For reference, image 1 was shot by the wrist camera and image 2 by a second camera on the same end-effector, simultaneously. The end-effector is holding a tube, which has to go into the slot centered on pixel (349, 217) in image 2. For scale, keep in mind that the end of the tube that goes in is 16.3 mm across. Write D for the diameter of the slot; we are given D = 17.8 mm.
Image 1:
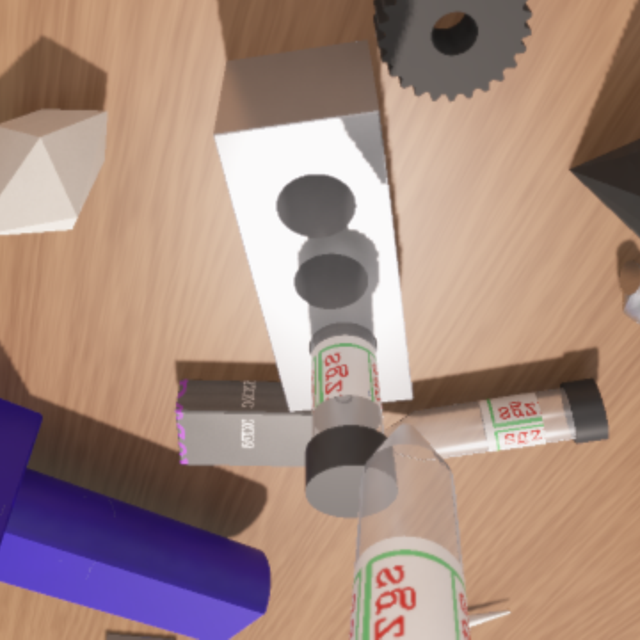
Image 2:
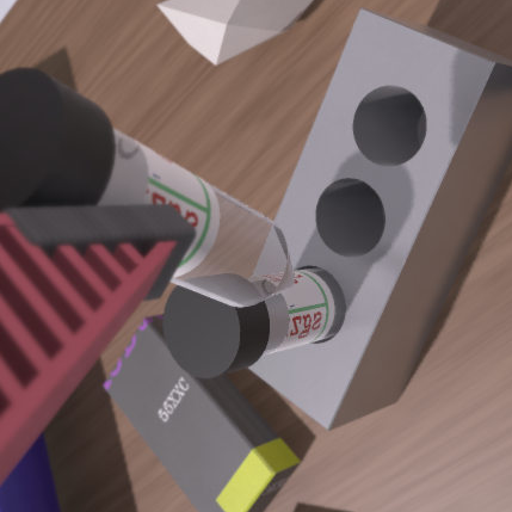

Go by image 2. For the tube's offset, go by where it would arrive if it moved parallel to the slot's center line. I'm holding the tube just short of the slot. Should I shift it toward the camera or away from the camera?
I should shift it away from the camera.
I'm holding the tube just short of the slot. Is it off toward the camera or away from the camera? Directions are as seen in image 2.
It's off toward the camera.
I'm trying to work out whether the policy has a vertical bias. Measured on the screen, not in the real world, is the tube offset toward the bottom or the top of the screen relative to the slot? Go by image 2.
Bottom
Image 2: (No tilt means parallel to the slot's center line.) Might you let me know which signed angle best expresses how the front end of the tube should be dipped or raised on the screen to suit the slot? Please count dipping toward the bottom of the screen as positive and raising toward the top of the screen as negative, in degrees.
-17°
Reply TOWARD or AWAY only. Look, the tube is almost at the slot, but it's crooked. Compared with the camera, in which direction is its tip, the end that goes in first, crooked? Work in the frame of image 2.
AWAY
